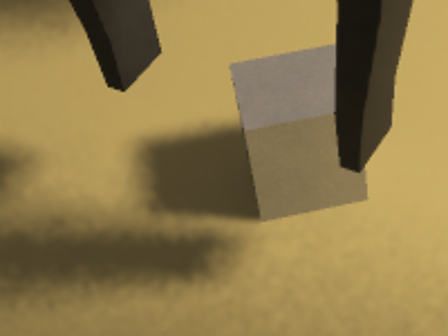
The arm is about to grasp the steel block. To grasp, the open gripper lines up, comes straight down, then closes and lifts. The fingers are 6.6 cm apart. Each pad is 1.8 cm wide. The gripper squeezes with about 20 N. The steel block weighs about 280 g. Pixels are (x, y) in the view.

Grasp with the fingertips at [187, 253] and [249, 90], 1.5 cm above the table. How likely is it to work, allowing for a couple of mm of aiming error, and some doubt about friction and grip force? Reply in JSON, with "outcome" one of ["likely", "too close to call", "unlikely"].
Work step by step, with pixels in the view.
Way in: clear.
The fingers overlap it by 2.4 cm from their tips.
They meet a corner or a slope.
That's too steep for friction to hold.
Answer: {"outcome": "unlikely"}
